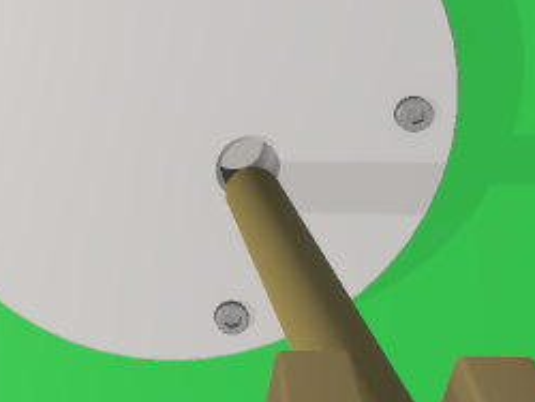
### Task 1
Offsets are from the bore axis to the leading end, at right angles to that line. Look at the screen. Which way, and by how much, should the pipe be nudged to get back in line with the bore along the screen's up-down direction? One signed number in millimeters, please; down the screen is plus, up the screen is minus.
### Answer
-3.1 mm

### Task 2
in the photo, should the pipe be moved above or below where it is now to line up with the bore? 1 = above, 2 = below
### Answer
1

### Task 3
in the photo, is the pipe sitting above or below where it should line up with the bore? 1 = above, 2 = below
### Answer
2

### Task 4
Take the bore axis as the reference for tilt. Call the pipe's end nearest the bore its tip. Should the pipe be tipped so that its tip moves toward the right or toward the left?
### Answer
Its tip should move toward the left.

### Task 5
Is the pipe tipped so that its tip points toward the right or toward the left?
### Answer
Its tip points toward the right.

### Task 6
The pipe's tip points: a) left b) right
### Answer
b
